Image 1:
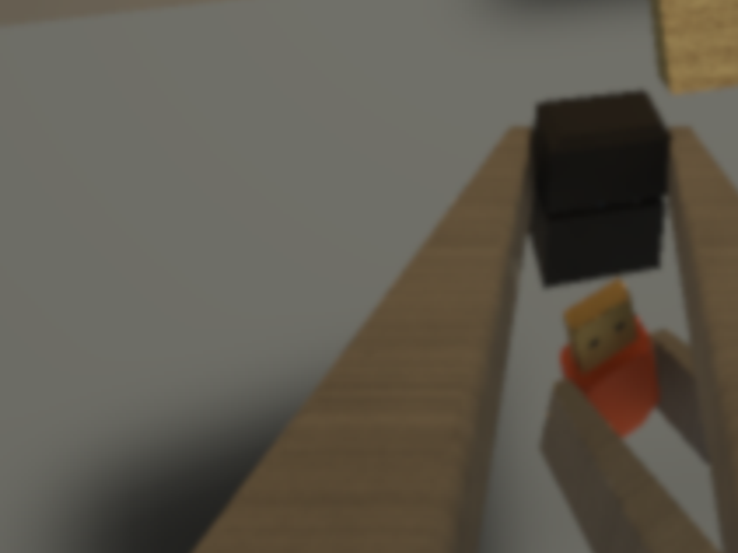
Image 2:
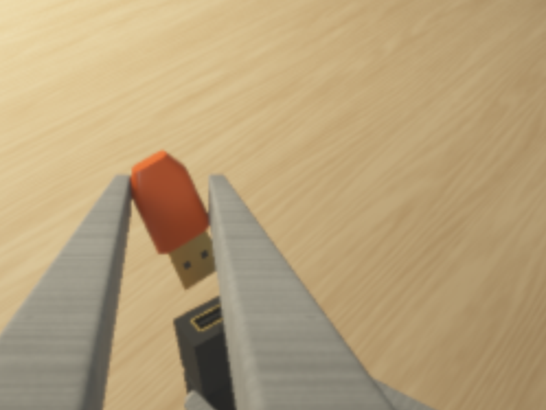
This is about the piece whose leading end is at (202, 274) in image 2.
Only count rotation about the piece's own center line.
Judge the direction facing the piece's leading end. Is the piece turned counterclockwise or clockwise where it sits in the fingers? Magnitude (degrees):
12° clockwise
